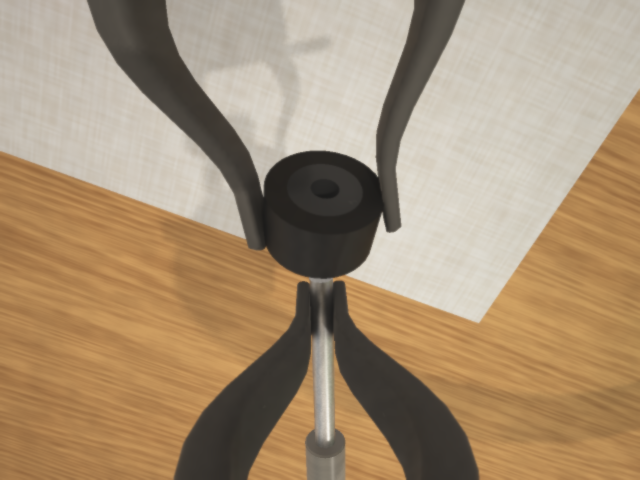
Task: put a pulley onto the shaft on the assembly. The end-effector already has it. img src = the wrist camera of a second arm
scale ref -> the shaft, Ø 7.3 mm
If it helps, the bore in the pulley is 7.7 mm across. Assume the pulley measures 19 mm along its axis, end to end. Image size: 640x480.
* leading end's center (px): [318, 235]
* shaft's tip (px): [321, 277]
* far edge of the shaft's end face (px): [320, 272]
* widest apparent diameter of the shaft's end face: 24 px
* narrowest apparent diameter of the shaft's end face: 10 px
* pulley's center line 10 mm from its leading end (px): [321, 212]
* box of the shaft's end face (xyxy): [309, 272, 332, 282]
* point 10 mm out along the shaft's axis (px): [320, 247]
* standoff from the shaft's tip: 12.7 mm
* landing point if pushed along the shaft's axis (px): [319, 274]
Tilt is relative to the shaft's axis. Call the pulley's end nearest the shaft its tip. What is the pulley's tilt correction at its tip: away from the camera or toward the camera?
The tip needs 30° toward the camera.
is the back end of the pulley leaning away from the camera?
no
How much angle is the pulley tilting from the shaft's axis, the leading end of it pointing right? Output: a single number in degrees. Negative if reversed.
-7
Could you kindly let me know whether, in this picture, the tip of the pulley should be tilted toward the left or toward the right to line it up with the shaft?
The tip should be tilted toward the right.
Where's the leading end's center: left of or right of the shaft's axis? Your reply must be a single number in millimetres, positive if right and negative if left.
-0.5
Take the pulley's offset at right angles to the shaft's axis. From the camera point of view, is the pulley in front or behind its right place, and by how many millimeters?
Behind, 2.3 mm
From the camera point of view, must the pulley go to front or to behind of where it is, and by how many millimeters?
To front, 2.3 mm
